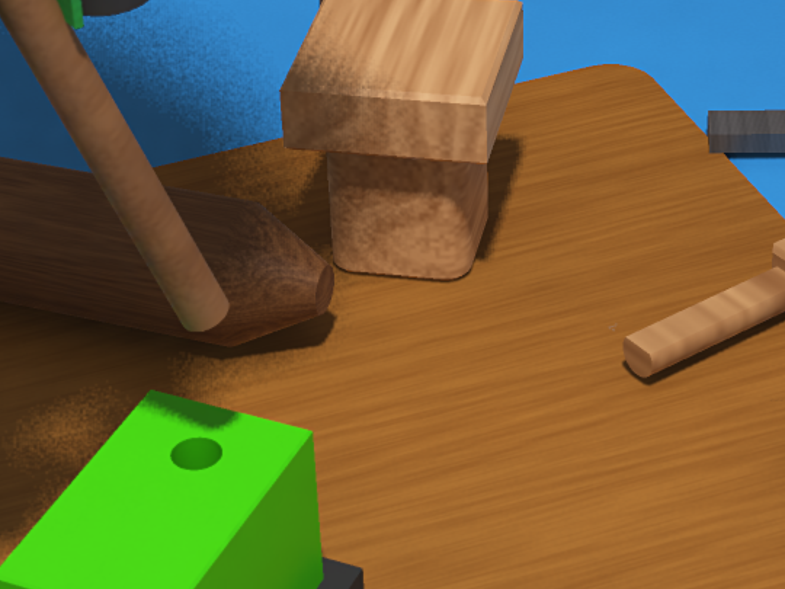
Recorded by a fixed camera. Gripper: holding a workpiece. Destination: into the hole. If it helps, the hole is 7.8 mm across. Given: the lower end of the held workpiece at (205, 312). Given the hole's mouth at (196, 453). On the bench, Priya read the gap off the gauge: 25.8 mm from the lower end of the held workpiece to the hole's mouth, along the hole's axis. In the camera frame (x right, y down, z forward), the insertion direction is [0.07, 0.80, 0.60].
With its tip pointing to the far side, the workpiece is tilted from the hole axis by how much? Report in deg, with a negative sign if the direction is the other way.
6
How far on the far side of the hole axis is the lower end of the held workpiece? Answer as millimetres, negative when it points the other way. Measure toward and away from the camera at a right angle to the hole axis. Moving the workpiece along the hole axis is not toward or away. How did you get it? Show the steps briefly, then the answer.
Tip at (205, 312), hole at (196, 453)
Gap along the axis ≈ 25.8 mm
Pushed straight in, it lands at (219, 455)
Its miss has a component of 4.3 px to the near side
Scale that way ≈ 4.23 px/mm
Offset = 4.3 / 4.23 = 1.0 mm
Final answer: -1.0
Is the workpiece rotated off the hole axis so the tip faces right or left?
Right
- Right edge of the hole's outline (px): (222, 450)
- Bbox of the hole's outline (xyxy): [170, 437, 222, 470]
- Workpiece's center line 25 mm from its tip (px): (132, 187)
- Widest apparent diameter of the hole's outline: 52 px
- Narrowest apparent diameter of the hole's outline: 32 px
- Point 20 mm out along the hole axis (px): (184, 344)
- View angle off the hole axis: 52°
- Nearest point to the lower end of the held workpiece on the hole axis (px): (181, 311)
